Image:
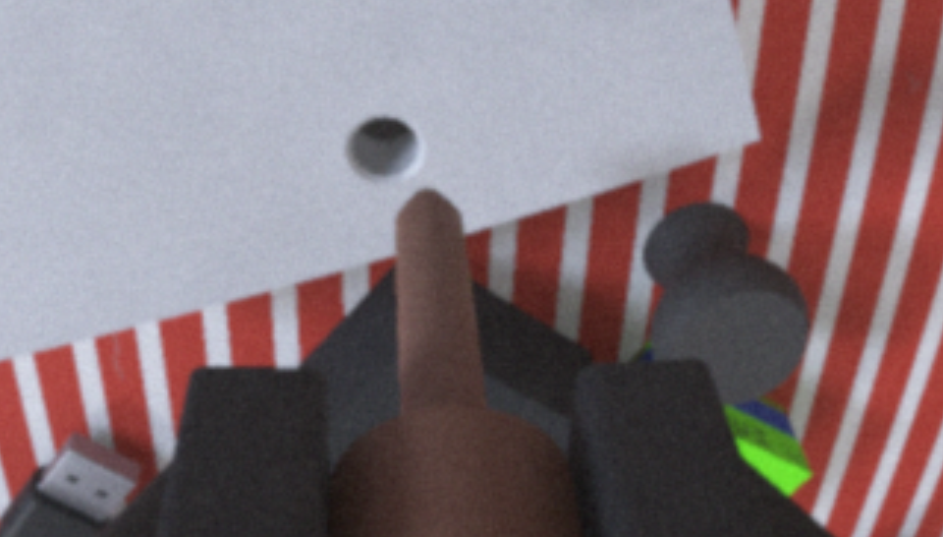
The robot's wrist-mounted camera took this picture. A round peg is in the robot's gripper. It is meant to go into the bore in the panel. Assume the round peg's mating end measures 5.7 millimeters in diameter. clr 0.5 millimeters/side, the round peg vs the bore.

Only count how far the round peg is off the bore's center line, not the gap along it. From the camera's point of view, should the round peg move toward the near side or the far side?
Toward the far side.
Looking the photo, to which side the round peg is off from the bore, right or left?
Right
